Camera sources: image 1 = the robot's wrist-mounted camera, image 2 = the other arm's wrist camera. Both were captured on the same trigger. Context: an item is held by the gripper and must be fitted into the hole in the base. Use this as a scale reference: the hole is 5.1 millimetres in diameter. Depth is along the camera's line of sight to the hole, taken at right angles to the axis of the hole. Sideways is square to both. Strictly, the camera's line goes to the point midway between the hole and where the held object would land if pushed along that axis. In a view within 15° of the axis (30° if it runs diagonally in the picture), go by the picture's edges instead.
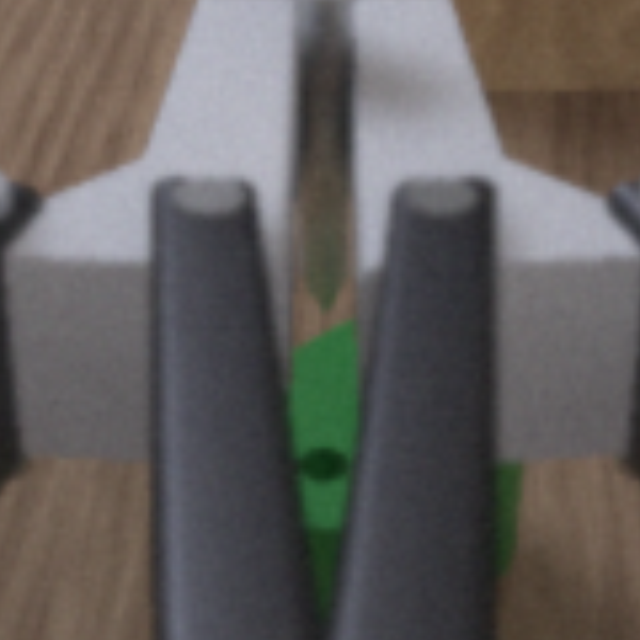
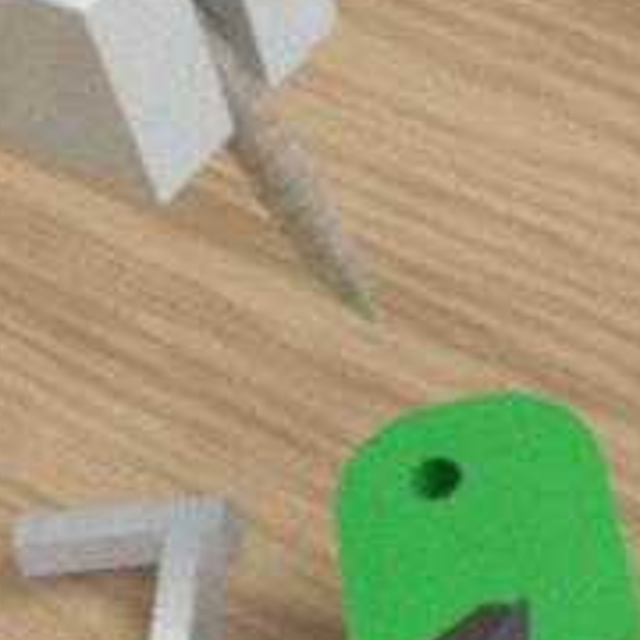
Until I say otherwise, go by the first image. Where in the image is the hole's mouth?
[323, 464]
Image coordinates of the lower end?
[324, 310]
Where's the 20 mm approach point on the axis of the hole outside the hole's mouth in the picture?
[324, 332]
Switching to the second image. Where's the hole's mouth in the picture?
[435, 478]
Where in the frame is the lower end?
[372, 321]
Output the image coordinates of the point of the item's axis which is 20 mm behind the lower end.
[246, 124]
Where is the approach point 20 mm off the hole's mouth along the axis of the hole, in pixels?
[375, 339]
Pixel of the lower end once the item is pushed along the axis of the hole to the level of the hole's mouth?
[440, 480]
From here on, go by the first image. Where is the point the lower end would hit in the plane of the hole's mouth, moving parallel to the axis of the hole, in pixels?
[323, 460]
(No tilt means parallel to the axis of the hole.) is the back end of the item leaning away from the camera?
no
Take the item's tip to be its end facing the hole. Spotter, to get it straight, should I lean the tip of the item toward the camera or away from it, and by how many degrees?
Toward the camera, 14°
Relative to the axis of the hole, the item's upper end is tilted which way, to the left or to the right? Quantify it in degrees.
0 deg
